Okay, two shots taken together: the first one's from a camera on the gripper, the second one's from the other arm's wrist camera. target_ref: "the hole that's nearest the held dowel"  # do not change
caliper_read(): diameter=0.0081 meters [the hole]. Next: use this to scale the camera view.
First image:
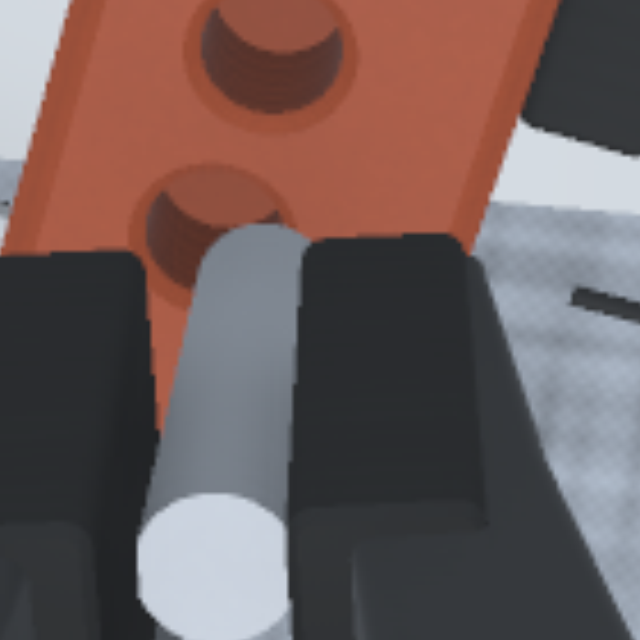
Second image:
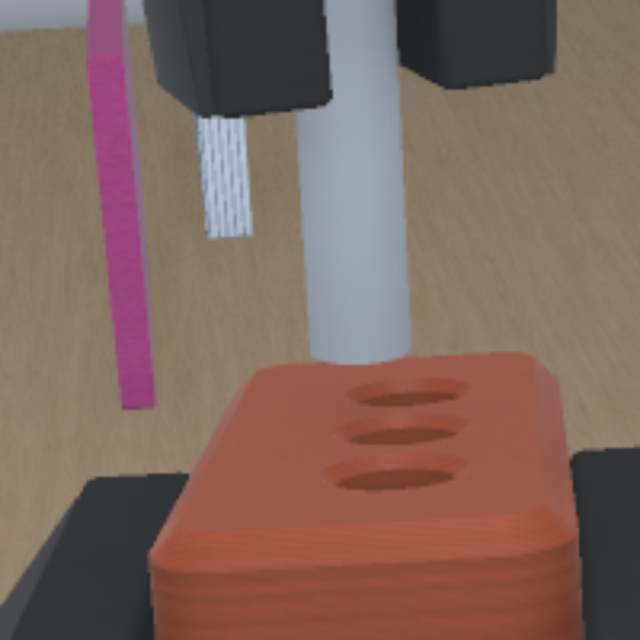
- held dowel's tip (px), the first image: (264, 286)
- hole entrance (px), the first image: (213, 240)
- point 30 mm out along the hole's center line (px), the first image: (163, 505)
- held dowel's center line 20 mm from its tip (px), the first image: (241, 422)
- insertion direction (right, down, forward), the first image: [-0.01, -0.42, 0.91]
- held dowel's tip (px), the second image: (361, 349)
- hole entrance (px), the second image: (408, 391)
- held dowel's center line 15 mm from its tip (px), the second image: (350, 155)
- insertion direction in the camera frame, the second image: [0.05, 0.97, 0.22]
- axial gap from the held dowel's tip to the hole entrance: 3.5 mm
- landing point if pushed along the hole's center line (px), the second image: (364, 393)
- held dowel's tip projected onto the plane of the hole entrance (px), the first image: (268, 259)
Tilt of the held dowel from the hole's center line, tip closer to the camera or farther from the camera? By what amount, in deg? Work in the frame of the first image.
6 deg farther
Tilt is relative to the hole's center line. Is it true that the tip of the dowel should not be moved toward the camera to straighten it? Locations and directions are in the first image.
No
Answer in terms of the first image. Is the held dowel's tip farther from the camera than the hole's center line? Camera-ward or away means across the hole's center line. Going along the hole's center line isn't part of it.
yes
